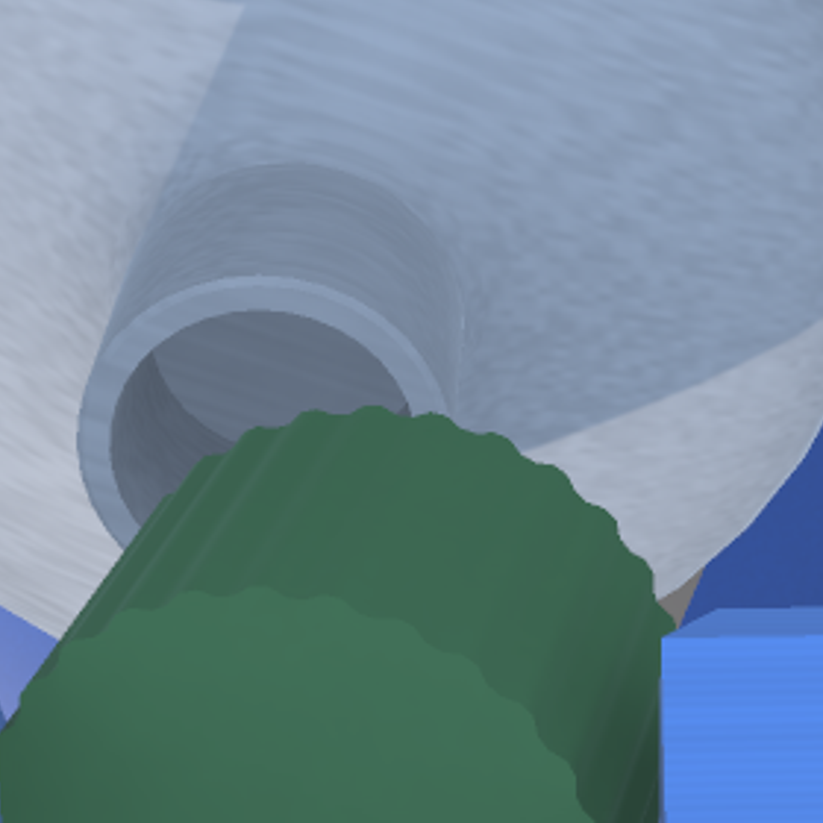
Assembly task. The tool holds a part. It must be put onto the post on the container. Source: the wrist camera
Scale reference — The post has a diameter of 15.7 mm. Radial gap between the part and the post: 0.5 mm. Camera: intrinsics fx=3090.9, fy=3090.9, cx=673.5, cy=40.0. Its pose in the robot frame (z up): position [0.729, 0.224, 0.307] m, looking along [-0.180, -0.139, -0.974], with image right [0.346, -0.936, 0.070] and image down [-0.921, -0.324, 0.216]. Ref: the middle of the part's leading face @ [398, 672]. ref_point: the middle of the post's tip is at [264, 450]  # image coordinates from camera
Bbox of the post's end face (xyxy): [76, 279, 451, 615]
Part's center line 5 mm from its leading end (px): [363, 741]
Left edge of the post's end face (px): [76, 422]
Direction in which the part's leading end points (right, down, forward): [0.18, -0.32, 0.93]
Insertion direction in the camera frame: [-0.02, -0.33, 0.94]
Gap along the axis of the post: 13 mm
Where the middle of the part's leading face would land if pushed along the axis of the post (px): [416, 512]
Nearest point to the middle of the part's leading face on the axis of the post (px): [230, 604]
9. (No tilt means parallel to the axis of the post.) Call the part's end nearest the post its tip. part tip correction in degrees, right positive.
-12
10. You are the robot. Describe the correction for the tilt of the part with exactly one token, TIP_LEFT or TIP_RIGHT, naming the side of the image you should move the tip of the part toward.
TIP_LEFT
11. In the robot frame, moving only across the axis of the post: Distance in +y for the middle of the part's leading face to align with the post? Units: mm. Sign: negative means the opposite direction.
7
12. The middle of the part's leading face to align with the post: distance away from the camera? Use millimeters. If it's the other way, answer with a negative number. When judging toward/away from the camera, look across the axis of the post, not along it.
-2
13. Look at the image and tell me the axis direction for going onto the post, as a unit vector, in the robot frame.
[0.13, 0.00, -0.99]
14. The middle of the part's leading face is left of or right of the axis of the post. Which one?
Right
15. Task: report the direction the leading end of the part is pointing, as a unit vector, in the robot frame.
[0.19, -0.19, -0.96]
